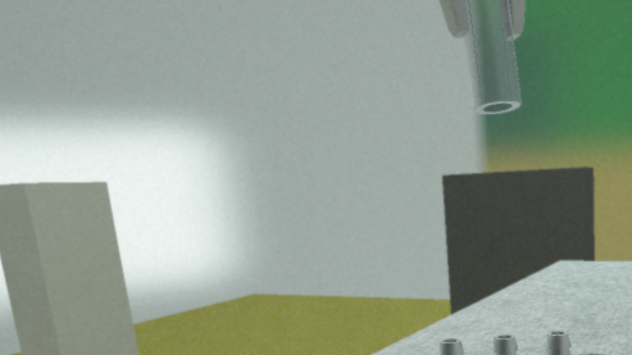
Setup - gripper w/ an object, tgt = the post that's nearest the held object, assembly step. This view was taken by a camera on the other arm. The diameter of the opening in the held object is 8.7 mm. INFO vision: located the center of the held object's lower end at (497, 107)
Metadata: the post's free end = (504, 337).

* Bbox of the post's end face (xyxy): [493, 334, 514, 339]
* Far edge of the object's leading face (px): (497, 113)
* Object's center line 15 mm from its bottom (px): (490, 54)
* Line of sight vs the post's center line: 76°
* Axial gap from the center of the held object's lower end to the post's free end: 67.4 mm
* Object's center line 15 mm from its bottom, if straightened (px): (494, 51)
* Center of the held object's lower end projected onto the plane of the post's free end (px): (507, 335)
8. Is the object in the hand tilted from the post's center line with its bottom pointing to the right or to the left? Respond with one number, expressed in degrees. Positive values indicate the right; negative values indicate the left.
5
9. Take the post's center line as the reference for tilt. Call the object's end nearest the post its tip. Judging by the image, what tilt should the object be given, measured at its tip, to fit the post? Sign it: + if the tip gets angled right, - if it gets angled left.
-5°
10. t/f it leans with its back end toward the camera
false
